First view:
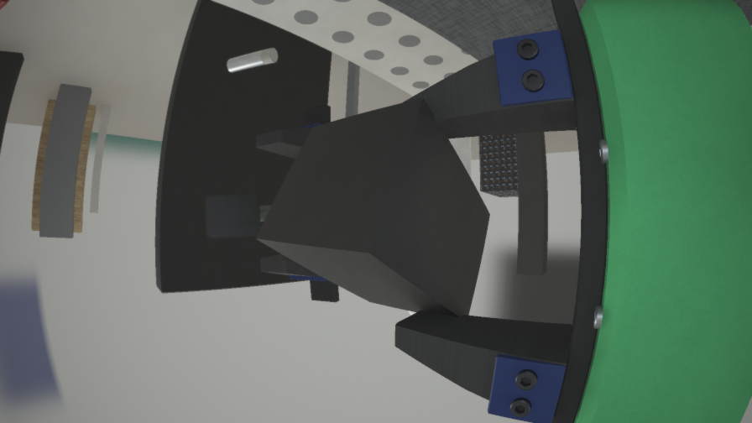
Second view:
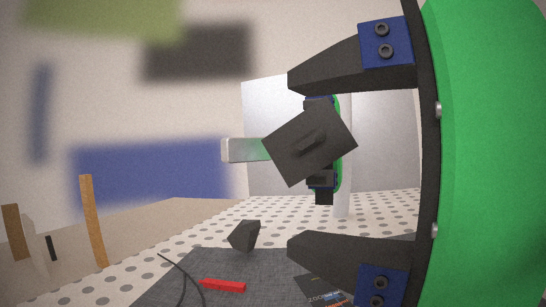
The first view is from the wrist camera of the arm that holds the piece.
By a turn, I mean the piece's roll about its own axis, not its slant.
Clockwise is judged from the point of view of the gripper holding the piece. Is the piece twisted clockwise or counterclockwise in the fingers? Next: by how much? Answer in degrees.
Clockwise, 30 deg
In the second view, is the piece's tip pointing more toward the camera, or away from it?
Toward
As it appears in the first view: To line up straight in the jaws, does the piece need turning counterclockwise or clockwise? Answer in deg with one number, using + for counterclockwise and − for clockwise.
30
